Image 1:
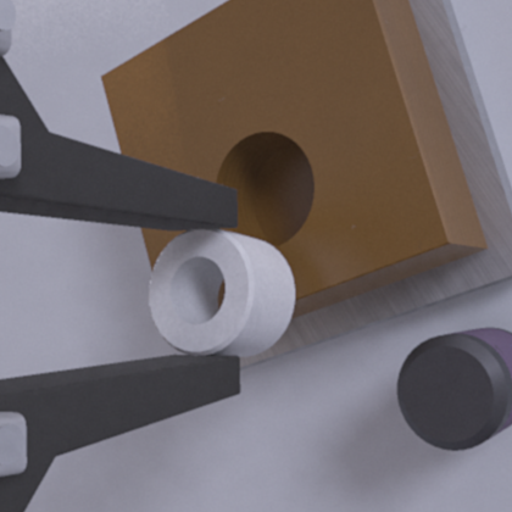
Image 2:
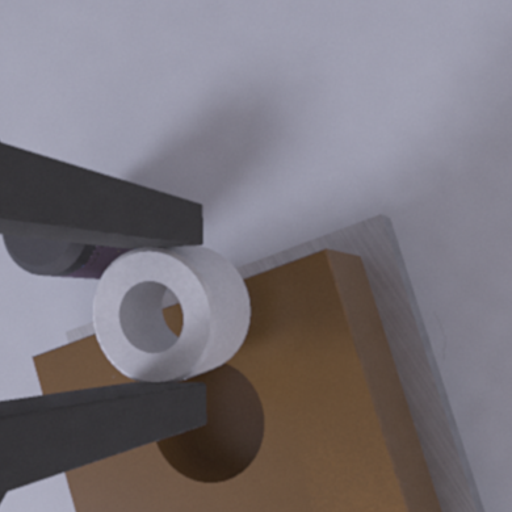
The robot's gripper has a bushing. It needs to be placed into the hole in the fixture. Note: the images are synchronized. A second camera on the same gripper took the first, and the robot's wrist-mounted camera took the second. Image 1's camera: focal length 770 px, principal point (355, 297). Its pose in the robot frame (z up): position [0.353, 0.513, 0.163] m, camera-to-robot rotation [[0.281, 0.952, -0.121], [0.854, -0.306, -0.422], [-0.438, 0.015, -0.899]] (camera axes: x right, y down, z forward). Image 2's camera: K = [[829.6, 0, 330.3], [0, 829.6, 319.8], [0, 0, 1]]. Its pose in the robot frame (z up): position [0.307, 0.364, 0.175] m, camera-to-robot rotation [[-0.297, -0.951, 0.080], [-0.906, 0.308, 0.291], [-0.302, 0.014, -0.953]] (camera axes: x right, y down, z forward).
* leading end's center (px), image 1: (243, 297)
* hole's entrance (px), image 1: (263, 190)
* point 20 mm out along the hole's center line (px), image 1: (202, 178)
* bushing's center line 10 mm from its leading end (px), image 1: (212, 292)
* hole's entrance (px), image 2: (207, 421)
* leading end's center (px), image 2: (191, 308)
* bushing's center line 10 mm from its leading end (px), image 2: (164, 314)
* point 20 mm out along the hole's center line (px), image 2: (154, 436)
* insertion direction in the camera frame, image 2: [0.30, -0.01, 0.95]
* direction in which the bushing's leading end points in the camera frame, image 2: [0.30, -0.11, 0.95]
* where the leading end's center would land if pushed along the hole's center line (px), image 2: (207, 308)
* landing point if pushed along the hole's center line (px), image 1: (262, 296)
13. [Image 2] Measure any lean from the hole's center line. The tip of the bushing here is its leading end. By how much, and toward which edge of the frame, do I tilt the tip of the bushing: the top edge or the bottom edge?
6° toward the bottom edge
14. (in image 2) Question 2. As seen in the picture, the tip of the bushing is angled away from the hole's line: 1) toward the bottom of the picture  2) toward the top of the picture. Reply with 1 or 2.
2
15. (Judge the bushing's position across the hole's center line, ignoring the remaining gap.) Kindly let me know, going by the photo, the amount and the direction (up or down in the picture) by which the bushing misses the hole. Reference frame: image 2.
Up, 21 mm
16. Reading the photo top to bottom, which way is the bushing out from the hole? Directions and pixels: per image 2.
Toward the top
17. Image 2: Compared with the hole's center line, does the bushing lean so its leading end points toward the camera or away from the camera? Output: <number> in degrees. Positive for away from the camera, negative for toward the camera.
-1
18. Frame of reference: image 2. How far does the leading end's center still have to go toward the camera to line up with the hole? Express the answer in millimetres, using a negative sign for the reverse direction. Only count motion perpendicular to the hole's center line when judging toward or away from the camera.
-4
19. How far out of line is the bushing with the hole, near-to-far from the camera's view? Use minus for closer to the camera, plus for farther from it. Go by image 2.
-4 mm
